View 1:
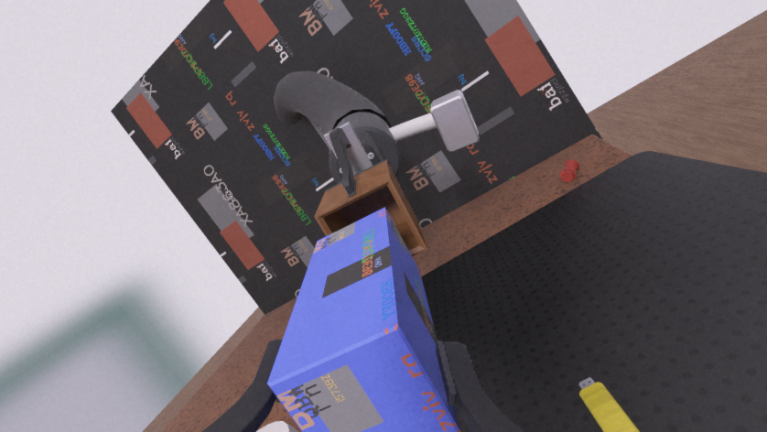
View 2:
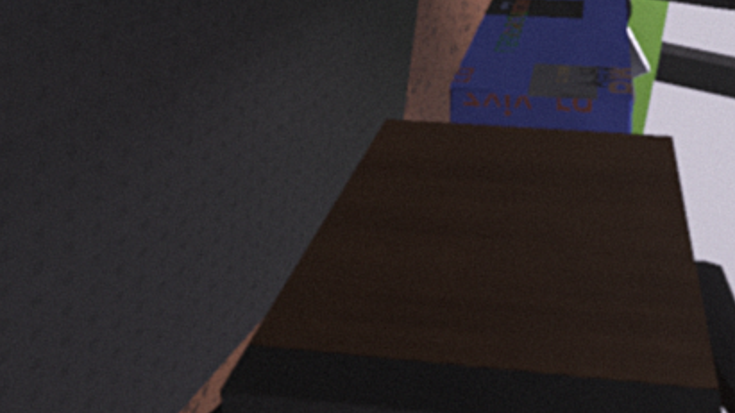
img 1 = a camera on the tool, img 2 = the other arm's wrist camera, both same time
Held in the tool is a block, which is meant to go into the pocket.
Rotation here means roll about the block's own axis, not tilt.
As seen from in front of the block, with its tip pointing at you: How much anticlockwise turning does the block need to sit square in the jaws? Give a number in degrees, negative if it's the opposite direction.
29

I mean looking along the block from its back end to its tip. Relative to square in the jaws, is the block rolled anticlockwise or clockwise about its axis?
anticlockwise
